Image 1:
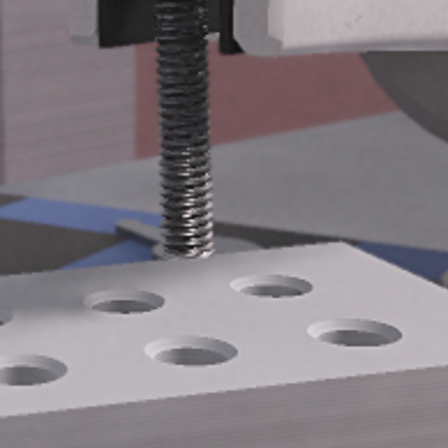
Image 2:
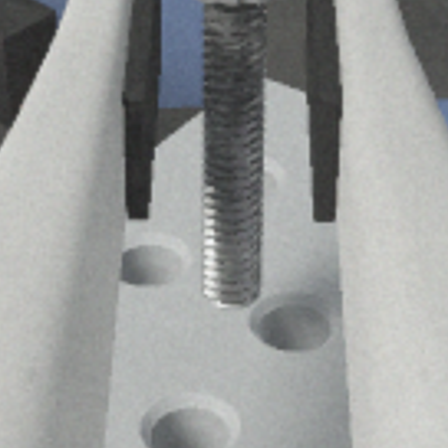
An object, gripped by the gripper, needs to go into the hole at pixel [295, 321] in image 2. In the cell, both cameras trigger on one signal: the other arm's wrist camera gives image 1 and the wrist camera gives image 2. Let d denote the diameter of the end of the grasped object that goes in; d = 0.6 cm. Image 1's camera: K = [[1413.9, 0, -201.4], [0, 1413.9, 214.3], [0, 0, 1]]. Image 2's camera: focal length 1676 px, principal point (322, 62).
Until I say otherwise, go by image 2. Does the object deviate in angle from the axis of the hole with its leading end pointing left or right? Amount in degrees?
0°
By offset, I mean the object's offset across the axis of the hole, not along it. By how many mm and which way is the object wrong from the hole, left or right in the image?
6 mm left
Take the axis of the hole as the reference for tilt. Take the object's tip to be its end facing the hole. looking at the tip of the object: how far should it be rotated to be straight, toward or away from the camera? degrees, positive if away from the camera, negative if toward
+3°
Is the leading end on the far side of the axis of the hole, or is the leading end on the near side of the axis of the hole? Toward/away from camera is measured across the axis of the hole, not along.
Near side
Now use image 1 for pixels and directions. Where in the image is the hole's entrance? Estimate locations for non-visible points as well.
(123, 301)
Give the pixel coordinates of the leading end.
(187, 253)
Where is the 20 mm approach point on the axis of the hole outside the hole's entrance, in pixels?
(122, 134)
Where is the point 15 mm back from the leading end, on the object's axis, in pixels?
(183, 125)
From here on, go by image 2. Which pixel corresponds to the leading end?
(231, 293)
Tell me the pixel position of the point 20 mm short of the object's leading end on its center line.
(233, 118)
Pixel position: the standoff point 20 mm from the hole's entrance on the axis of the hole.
(301, 161)
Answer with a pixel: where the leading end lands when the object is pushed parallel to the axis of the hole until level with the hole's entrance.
(231, 341)
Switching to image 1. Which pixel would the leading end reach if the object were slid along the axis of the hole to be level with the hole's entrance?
(186, 304)
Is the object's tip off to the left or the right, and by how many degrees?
The right, 2°
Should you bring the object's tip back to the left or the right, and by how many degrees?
The left, 2°
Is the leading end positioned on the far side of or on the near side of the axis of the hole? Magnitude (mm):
Near side, 1 mm
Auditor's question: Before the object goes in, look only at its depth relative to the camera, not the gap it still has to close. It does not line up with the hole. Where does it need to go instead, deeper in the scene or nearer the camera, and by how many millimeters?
Deeper in the scene, 1 mm
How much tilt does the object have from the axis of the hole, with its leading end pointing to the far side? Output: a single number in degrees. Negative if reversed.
3
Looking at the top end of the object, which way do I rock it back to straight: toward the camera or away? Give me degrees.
Away from the camera, 3°
